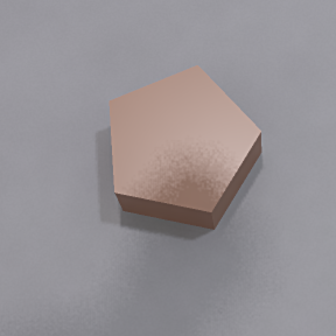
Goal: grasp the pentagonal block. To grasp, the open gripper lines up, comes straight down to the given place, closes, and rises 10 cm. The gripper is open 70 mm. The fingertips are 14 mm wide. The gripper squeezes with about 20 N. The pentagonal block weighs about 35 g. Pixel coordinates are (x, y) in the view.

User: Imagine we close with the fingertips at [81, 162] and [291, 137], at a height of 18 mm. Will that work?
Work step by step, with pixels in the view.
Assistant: Way in: clear.
The fingers overlap it by 4 mm from their tips.
Width at the pads: 49 mm
Once gripped, the pads press on it head-on.
Weight: about 35 g
Center of mass: [181, 150], 3 mm horizontally from the middle of where it's gripped
The pads can hold that.
Answer: Yes
